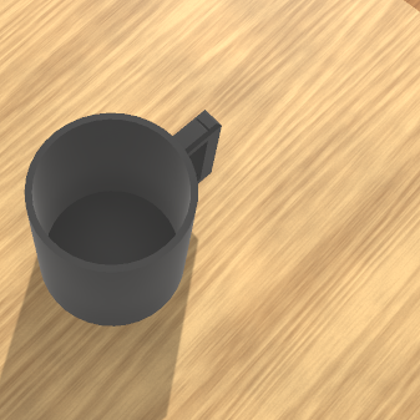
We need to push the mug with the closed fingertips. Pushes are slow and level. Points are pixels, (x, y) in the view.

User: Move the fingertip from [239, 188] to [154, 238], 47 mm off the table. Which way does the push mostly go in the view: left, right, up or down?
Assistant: left

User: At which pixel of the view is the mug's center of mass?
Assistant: [120, 222]

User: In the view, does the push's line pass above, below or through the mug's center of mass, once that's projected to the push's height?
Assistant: Below it

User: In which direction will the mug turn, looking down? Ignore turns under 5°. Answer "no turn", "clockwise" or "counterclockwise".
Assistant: clockwise
